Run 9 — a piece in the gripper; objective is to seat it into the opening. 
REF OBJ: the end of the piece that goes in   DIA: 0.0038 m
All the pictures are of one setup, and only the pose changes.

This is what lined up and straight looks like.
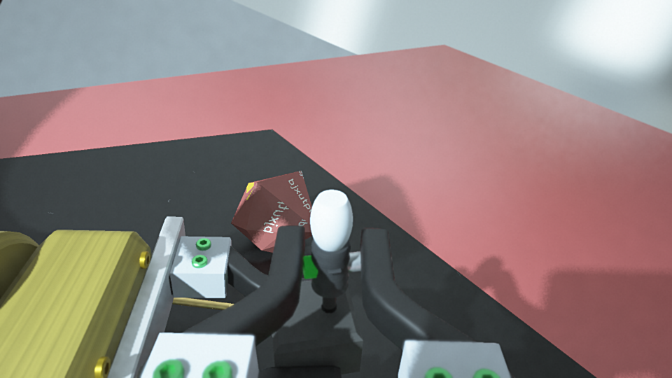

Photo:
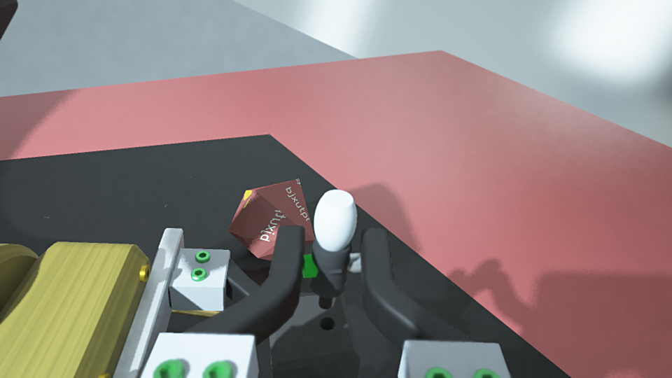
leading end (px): (325, 304)

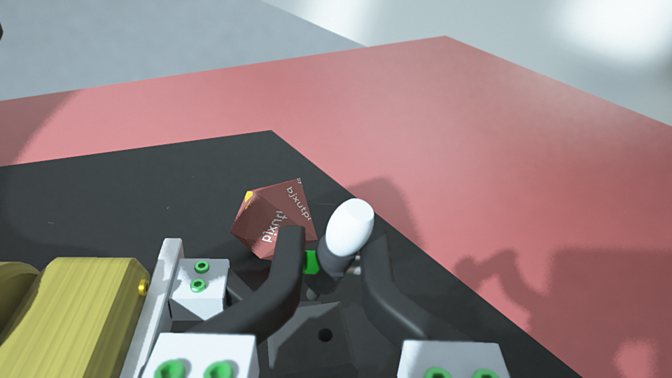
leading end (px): (312, 295)

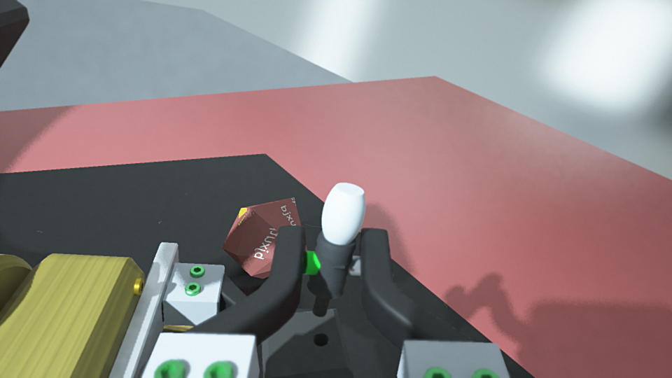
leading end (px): (319, 312)

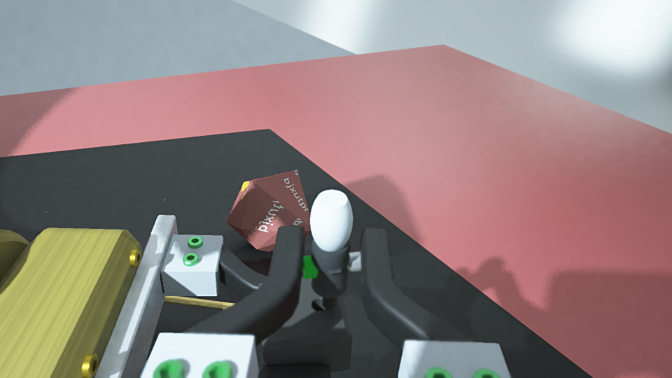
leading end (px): (329, 304)

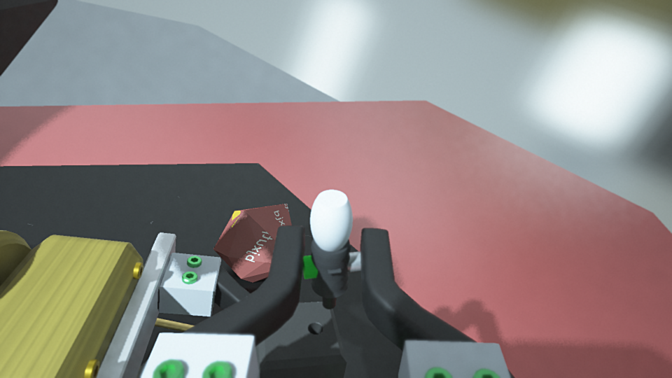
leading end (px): (329, 304)

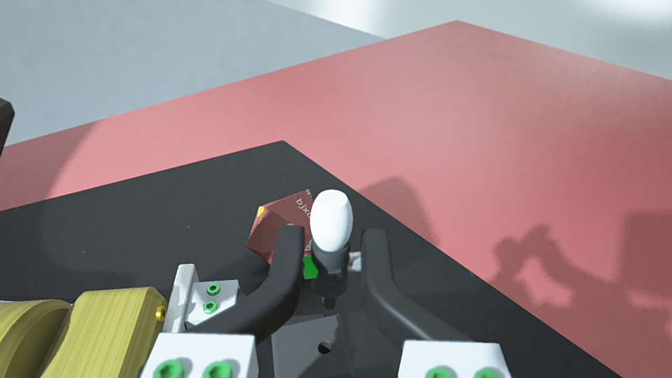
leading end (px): (329, 304)
